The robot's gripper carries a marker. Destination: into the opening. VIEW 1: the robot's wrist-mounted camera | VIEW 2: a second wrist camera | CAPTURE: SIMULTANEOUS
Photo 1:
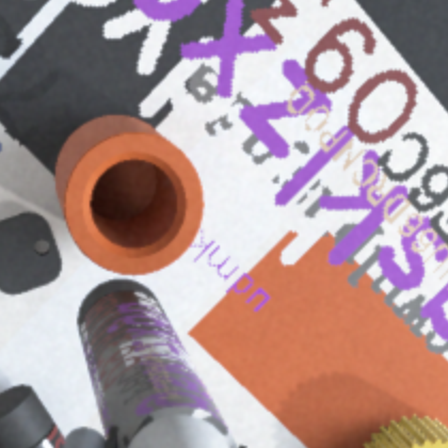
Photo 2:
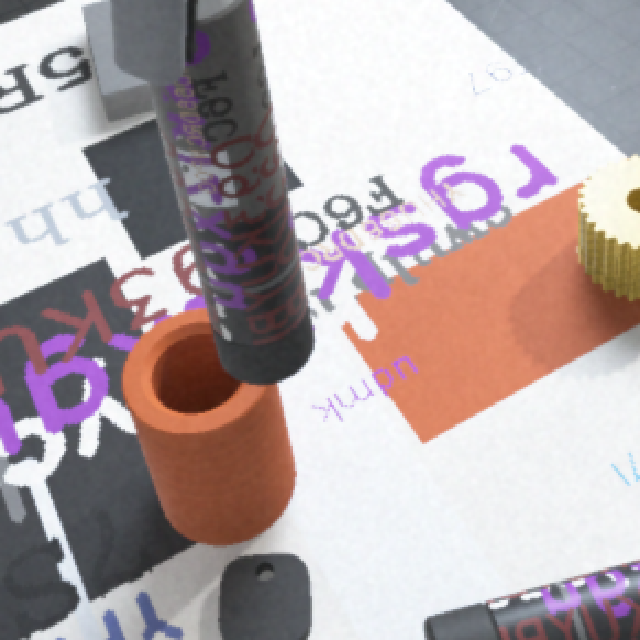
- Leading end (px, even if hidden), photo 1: (119, 319)
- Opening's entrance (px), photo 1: (134, 205)
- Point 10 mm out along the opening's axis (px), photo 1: (140, 213)
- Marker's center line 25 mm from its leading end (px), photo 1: (132, 352)
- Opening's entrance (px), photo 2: (196, 367)
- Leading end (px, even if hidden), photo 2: (267, 346)
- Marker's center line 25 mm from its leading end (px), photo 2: (247, 257)
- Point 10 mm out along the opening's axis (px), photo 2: (187, 337)
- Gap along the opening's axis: 20 mm
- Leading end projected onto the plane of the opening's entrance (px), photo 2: (281, 410)
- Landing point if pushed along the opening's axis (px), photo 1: (111, 297)
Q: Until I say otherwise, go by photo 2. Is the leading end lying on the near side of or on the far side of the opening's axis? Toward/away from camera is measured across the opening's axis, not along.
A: Near side
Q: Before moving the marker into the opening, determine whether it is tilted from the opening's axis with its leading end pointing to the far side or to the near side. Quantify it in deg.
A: 0°
